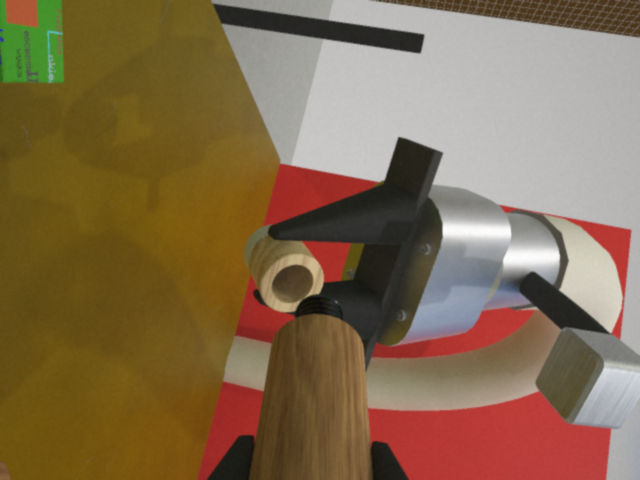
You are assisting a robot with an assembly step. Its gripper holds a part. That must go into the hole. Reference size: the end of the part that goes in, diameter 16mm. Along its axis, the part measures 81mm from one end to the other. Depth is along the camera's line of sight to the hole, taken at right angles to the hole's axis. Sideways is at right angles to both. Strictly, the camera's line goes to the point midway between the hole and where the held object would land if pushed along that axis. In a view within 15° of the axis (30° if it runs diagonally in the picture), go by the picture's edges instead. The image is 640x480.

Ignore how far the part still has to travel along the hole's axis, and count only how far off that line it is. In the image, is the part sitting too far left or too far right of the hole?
Right

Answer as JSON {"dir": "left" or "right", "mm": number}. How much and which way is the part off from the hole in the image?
{"dir": "right", "mm": 2.4}

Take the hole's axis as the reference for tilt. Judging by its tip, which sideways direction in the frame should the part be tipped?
Left

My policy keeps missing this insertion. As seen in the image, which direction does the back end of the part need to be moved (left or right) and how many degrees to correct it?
Right, 20 degrees

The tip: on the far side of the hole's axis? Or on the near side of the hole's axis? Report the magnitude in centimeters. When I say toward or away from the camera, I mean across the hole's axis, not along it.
0.30 cm to the near side

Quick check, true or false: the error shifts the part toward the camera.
True

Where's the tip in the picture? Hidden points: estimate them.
(319, 313)

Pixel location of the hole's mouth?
(292, 284)

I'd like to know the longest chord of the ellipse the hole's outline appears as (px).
44

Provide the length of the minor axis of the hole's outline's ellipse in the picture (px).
36

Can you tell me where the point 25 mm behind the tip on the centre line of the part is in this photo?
(316, 364)

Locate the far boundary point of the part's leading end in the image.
(328, 329)

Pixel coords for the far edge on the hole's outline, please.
(302, 299)

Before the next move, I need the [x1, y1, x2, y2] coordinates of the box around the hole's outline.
[271, 264, 313, 303]

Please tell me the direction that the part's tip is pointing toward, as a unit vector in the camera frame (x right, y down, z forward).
[0.03, -0.43, 0.90]

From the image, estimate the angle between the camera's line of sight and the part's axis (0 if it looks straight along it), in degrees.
35

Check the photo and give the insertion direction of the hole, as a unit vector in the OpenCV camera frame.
[-0.35, -0.40, 0.85]

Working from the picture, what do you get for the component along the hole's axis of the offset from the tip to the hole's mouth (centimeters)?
2.68

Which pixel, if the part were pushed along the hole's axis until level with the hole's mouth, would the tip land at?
(294, 275)

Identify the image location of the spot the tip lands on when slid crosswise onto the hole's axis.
(316, 323)

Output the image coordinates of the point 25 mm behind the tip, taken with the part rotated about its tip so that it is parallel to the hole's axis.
(349, 360)
